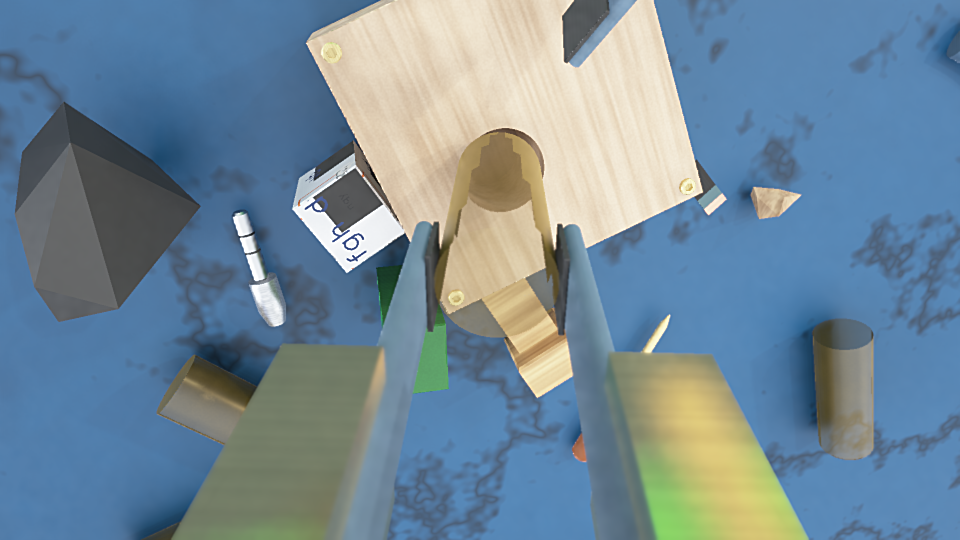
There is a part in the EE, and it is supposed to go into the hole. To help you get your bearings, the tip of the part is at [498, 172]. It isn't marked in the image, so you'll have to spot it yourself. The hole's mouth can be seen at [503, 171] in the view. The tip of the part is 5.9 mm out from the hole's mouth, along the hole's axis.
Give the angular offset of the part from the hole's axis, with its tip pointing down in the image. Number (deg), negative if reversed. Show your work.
Tip at [498, 172]
50 mm back along its center line: [497, 233]
If it were straight, that would be at [542, 222]
The difference has a component of 9.3 px down in the image
At about 3.63 px/mm, that's 9.3 / 3.63 = 2.6 mm
Its rear end leans asin(2.6 / 50) = 3° that way, so its tip points up in the image
So: -3
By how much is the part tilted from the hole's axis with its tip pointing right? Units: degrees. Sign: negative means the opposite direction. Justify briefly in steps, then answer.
Tip at [498, 172]
50 mm back along its center line: [497, 233]
If it were straight, that would be at [542, 222]
The difference has a component of 43.6 px left
At about 3.74 px/mm, that's 43.6 / 3.74 = 11.7 mm
Its rear end leans asin(11.7 / 50) = 14° that way, so its tip points right
So: 14
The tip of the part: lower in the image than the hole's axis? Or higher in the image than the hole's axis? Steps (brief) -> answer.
Tip at [498, 172], hole at [503, 171]
Gap along the axis ≈ 5.9 mm
Pushed straight in, it lands at [495, 168]
Its miss has a component of 3.7 px up in the image
Scale that way ≈ 2.88 px/mm
Offset = 3.7 / 2.88 = 1.3 mm
So: higher
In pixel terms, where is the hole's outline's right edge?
[544, 169]
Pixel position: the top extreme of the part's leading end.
[499, 135]
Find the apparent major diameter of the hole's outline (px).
87 px
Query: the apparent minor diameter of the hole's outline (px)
80 px
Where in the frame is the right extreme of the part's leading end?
[536, 173]
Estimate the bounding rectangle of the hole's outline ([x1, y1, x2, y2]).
[460, 128, 544, 212]
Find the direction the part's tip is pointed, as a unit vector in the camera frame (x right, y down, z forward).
[0.03, -0.45, 0.89]
